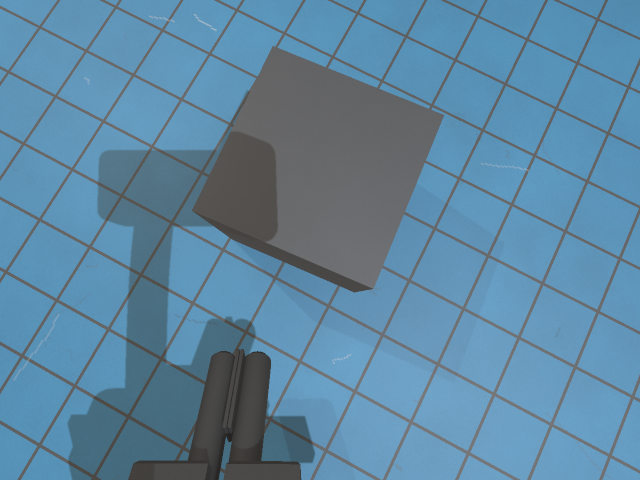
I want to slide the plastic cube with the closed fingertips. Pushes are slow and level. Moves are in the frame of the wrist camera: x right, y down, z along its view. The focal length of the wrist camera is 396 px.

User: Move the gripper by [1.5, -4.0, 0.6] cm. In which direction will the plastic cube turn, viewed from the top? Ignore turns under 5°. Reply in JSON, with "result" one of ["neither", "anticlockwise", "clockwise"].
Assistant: {"result": "neither"}

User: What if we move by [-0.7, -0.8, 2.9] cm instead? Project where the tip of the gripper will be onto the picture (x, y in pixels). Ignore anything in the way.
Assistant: [238, 315]

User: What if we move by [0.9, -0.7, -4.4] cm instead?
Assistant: [242, 385]

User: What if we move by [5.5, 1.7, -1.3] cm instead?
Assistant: [421, 429]

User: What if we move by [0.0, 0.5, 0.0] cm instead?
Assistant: [242, 371]

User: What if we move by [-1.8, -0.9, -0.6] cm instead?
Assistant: [180, 334]
